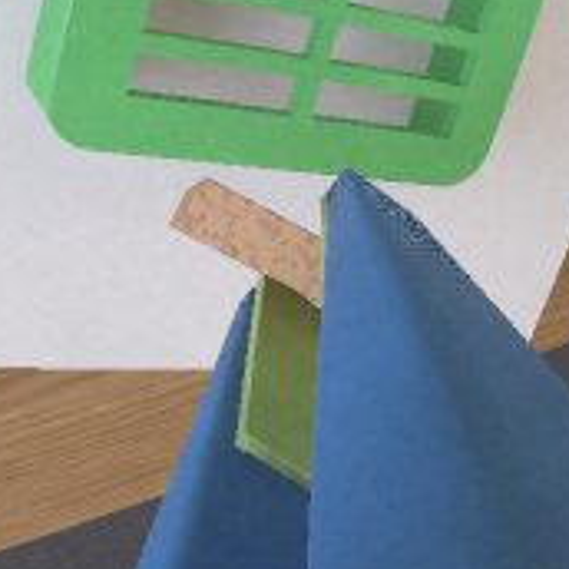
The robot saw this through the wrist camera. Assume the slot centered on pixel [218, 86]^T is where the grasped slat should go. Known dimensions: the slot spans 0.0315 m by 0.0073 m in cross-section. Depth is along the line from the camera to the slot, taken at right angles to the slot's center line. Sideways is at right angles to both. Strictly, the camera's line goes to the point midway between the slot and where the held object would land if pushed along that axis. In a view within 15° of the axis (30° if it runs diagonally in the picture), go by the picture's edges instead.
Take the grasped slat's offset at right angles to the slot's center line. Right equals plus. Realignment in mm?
13 mm
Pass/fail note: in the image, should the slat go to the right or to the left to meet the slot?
To the right
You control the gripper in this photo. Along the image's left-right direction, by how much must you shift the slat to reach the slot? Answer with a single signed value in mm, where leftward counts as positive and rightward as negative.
-13 mm
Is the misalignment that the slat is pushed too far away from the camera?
Yes
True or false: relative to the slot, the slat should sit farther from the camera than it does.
False
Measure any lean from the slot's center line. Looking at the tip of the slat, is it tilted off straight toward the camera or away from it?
Away
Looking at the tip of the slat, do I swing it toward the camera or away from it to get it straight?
Toward
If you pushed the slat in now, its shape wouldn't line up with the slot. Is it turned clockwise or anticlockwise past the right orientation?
It's turned clockwise past it.
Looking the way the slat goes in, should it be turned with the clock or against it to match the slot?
Against it
